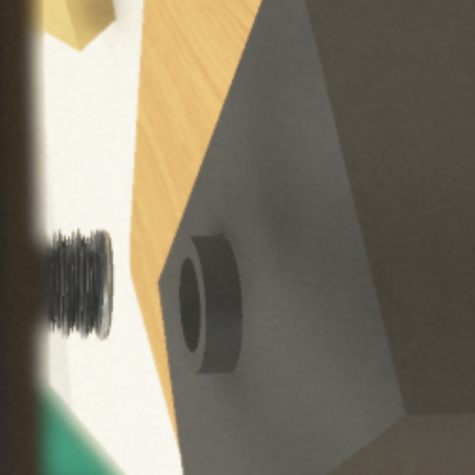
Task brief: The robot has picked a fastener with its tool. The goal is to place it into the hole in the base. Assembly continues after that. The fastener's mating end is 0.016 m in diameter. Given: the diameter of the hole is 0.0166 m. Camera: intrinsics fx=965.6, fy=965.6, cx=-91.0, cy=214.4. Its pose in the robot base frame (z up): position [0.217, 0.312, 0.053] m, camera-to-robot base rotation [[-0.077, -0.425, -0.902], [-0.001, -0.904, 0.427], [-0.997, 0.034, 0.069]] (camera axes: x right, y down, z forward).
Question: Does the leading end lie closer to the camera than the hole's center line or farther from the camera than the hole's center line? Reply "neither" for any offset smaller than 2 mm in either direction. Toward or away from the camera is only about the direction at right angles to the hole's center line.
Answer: Closer
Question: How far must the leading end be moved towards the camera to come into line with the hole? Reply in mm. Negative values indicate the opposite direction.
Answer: -36.7
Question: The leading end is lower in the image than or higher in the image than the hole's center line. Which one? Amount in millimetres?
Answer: Higher, 3.4 mm
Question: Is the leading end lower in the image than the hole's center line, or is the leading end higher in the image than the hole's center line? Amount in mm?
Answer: Higher, 3.4 mm
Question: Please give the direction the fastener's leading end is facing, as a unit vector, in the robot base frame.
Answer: [-0.01, -0.06, -1.00]
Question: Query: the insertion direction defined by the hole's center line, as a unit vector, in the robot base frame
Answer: [0.00, 0.00, -1.00]
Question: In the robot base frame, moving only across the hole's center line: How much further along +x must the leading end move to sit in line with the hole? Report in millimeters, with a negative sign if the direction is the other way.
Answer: -35.6
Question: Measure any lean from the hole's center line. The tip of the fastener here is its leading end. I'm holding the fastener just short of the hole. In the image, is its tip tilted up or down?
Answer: Down
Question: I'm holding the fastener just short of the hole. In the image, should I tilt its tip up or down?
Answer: Up
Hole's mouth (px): [189, 304]
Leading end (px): [107, 284]
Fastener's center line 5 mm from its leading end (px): [70, 284]
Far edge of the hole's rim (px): [179, 304]
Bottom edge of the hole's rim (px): [192, 352]
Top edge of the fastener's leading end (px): [107, 232]
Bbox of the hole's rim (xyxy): [179, 257, 200, 352]
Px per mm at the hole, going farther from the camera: 1.2
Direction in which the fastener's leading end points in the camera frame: [1.00, 0.02, -0.08]
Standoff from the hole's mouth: 18.8 mm
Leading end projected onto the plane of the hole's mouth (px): [246, 281]
